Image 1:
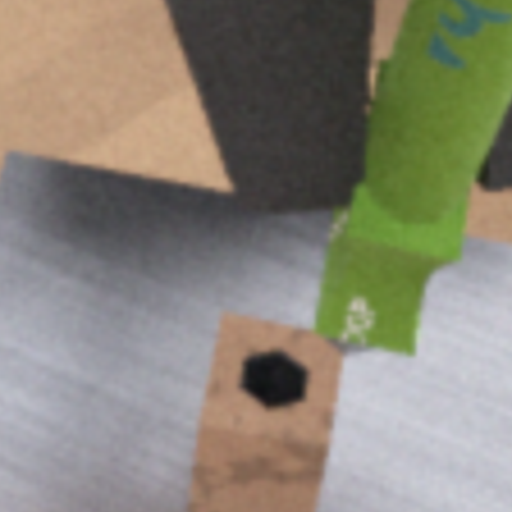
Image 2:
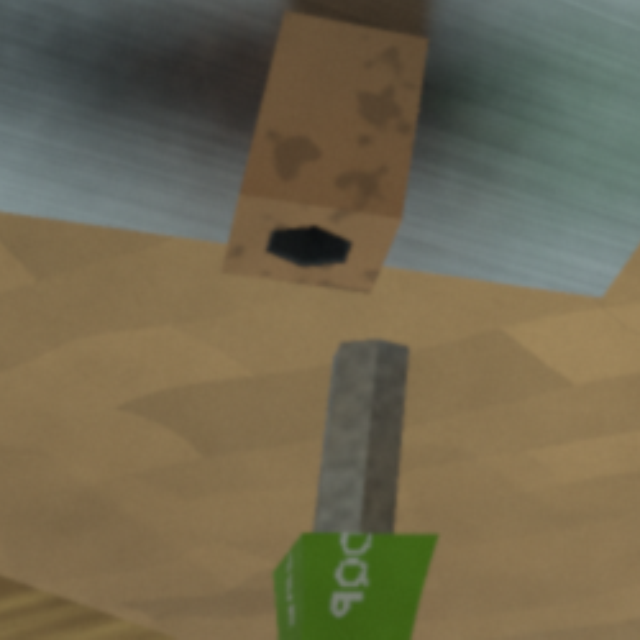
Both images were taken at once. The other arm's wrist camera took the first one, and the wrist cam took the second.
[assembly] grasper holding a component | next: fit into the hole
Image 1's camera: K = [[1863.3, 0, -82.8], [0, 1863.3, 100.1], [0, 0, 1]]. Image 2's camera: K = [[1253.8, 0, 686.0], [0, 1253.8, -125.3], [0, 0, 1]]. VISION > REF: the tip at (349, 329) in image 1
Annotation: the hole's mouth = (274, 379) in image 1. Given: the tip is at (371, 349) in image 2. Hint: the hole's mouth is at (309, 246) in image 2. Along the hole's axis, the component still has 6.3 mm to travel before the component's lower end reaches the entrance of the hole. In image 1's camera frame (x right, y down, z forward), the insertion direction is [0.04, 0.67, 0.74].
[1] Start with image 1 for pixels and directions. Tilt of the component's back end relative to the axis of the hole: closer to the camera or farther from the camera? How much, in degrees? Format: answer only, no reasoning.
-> Closer, 7°
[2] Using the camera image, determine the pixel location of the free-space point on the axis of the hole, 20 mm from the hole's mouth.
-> (303, 211)
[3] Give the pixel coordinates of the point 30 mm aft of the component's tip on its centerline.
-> (441, 96)
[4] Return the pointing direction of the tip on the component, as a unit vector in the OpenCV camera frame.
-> [0.01, 0.55, 0.83]
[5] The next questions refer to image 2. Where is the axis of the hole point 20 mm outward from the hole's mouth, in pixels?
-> (235, 612)
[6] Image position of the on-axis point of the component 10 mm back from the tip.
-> (352, 541)
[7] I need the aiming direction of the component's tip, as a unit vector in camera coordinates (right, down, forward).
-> [-0.04, -0.81, 0.59]
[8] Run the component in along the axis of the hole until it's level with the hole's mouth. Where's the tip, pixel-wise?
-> (386, 248)
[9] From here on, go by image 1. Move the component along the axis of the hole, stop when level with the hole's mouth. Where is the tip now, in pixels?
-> (338, 378)
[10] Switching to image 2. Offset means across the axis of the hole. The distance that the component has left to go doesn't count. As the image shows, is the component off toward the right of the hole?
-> Yes
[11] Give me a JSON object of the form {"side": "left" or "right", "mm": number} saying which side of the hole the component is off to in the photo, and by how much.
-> {"side": "right", "mm": 4.7}
